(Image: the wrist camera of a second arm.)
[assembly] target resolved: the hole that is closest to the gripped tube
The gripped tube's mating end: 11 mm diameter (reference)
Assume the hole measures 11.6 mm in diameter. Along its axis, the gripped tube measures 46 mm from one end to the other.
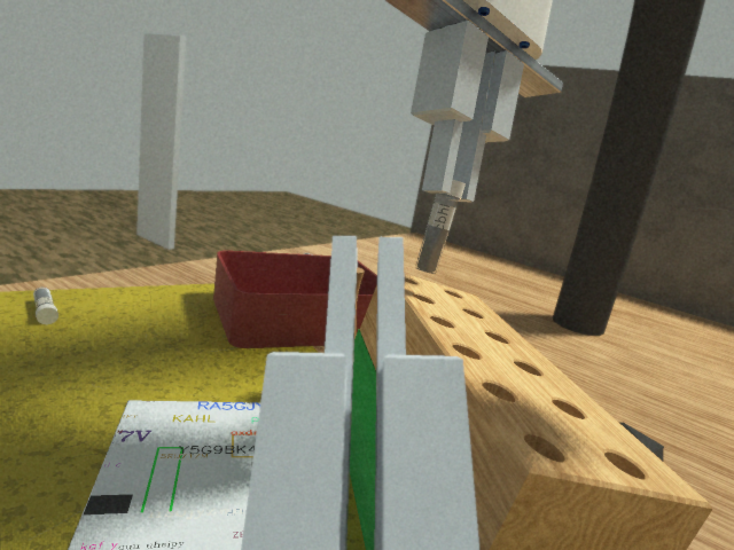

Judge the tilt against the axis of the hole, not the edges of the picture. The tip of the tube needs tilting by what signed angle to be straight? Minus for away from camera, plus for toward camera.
-5°
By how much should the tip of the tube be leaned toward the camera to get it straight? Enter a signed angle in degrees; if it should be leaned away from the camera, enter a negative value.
-5°
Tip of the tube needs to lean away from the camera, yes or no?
Yes
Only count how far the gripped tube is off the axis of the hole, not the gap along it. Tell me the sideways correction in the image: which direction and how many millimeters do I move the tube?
Right, 4.3 mm
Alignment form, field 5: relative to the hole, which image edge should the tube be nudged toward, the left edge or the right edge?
Right edge
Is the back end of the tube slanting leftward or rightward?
It slants leftward.
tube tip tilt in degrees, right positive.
6
